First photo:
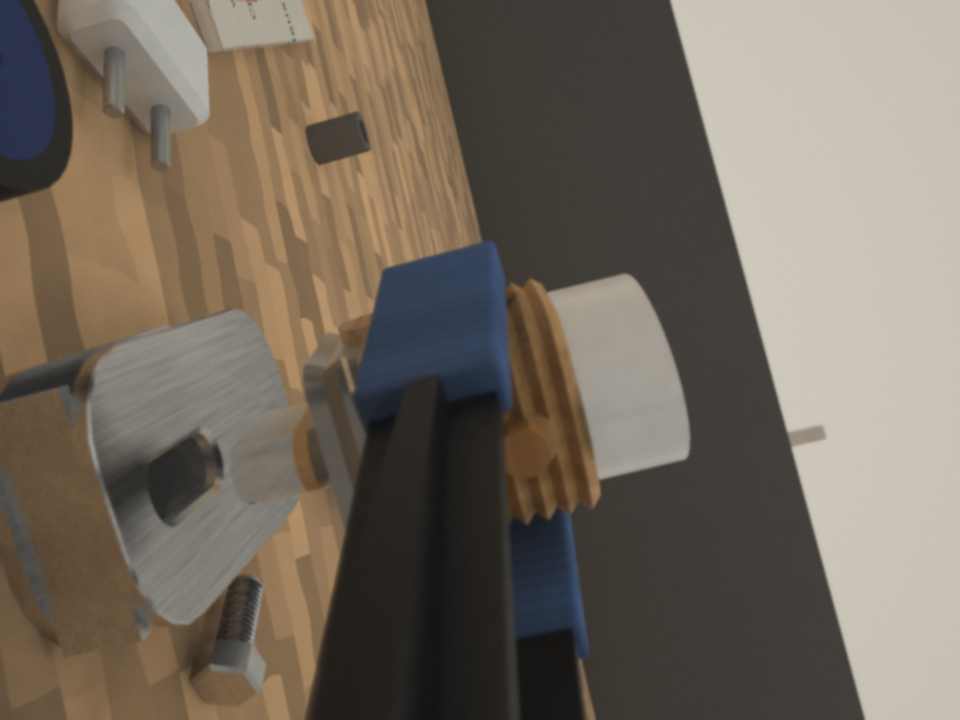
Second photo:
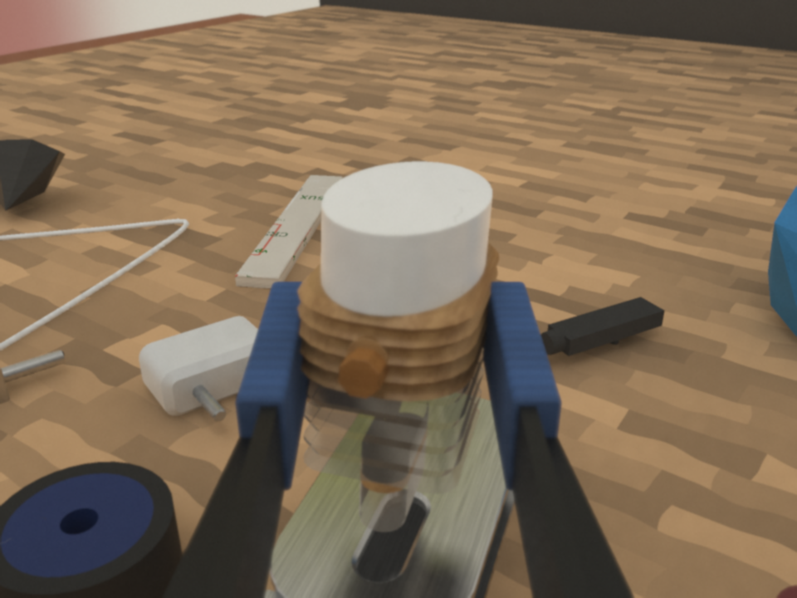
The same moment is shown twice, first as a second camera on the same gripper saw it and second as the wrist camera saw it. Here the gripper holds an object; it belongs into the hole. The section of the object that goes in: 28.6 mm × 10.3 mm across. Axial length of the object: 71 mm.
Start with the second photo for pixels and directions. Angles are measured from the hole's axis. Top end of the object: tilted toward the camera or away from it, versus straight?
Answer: Away

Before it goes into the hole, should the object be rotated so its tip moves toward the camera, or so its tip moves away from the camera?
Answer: It should be rotated so its tip moves away from the camera.

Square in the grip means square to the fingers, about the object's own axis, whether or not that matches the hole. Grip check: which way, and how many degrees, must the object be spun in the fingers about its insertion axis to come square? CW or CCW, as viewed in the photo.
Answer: CCW 14°

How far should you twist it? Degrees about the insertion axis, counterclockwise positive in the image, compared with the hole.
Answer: -5

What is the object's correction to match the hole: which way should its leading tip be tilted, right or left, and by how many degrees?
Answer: Right, 3 degrees

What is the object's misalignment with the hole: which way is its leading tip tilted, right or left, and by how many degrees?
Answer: Left, 3 degrees
